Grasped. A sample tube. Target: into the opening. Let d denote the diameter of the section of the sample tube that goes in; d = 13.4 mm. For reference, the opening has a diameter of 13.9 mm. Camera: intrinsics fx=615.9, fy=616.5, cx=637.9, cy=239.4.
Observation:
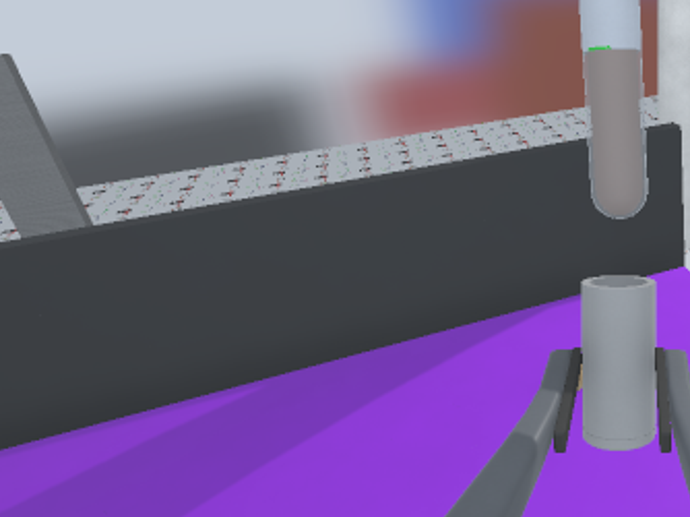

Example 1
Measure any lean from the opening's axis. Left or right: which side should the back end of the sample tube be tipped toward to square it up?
Right
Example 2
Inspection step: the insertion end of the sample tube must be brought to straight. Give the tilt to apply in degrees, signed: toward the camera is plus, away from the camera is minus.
4.8°
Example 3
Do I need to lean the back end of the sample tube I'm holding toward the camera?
No.
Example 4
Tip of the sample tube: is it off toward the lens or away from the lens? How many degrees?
Away from the lens, 4.8°
